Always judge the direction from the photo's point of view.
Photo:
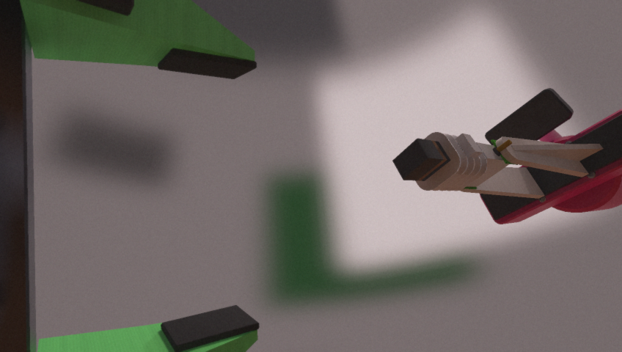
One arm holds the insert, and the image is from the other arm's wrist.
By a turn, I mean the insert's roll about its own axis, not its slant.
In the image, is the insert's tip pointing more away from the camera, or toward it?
Toward
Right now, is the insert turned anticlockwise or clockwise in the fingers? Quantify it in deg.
Anticlockwise, 4°
